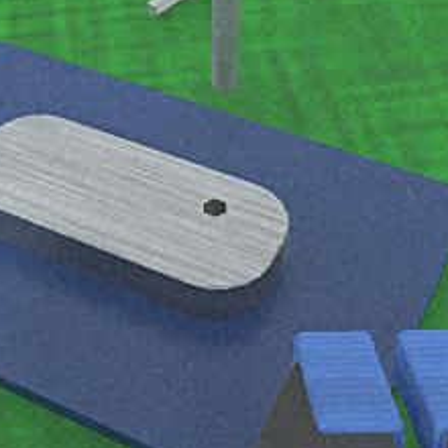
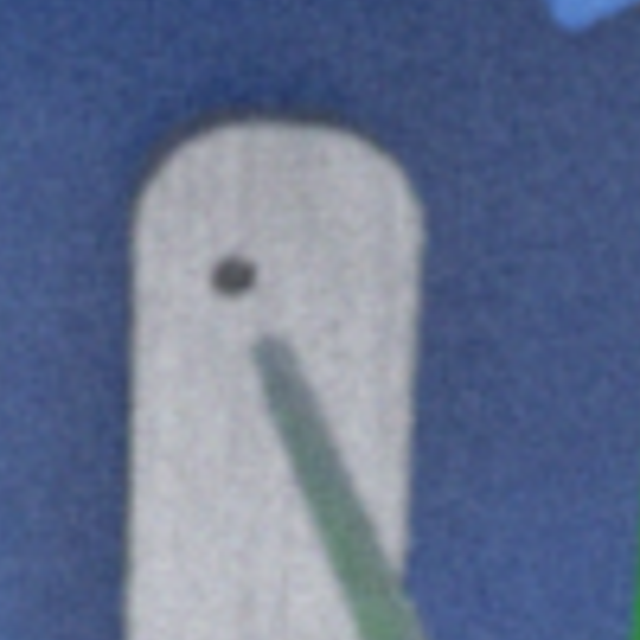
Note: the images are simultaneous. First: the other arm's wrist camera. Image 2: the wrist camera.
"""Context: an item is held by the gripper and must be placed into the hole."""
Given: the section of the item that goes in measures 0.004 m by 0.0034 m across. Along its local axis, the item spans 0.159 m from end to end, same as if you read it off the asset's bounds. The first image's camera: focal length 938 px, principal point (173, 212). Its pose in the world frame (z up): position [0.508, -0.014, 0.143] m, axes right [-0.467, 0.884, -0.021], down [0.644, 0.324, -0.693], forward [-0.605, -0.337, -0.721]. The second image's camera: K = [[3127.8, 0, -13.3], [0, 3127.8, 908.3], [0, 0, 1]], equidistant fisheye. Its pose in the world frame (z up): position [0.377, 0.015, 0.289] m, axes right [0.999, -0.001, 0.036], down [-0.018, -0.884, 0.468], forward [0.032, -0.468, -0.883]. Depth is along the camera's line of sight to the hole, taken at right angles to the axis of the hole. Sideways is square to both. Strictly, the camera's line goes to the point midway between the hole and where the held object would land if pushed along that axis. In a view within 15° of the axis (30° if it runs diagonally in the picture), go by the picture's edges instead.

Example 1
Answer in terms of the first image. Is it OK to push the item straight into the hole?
No. Roll the item 17° clockwise, as seen from its back end. Shift the item 1 mm left and 1 mm to the far side. Then slide it straight in.
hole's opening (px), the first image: (215, 207)
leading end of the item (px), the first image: (225, 85)
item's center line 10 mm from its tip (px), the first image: (226, 30)
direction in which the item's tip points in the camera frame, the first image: [0.03, 0.69, 0.73]
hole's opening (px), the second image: (232, 276)
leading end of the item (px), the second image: (271, 354)
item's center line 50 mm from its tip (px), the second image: (372, 594)
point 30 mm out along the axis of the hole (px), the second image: (274, 384)
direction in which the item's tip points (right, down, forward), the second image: [-0.05, -0.47, 0.88]
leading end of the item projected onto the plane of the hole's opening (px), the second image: (234, 261)
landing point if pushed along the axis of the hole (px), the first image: (222, 210)
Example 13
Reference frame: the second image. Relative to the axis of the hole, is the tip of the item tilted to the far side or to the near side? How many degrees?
0°
